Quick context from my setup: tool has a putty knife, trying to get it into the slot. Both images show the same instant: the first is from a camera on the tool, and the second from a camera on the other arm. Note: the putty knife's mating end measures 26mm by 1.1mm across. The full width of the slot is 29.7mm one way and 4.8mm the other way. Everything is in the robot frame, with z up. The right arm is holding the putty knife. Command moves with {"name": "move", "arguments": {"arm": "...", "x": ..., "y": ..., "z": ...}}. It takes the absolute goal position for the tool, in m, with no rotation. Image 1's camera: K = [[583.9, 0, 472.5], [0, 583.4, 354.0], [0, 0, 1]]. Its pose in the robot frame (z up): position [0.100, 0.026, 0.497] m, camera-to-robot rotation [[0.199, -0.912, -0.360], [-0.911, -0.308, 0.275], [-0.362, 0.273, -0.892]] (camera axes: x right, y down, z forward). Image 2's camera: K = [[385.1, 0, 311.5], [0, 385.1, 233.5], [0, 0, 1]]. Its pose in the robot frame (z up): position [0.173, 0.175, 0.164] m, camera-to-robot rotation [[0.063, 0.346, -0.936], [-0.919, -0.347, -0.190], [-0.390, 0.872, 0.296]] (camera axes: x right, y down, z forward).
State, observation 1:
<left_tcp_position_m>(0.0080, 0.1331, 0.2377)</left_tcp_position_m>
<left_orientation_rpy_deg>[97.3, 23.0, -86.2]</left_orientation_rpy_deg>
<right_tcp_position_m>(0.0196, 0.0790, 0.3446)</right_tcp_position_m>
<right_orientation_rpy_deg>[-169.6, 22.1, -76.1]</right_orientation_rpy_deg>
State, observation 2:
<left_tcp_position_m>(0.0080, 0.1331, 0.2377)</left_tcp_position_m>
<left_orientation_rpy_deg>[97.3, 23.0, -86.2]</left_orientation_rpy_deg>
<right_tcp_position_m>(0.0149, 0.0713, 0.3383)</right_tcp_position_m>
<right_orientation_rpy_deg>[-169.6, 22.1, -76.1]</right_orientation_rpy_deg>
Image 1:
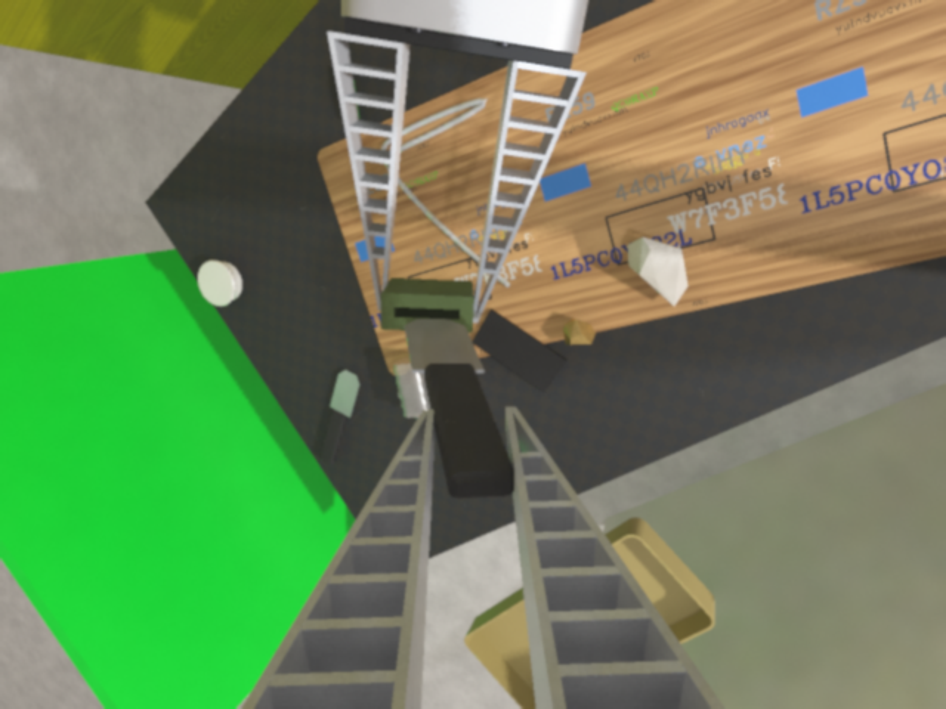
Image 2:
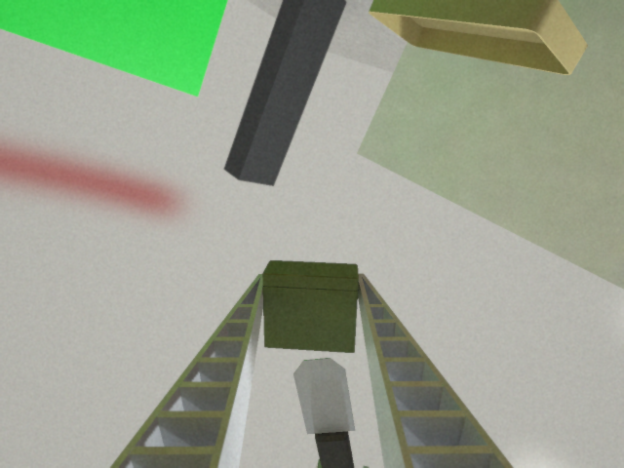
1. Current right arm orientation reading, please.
[-169.6, 22.1, -76.1]
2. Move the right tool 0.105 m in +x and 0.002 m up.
{"name": "move", "arguments": {"arm": "right", "x": 0.1199, "y": 0.0713, "z": 0.3403}}
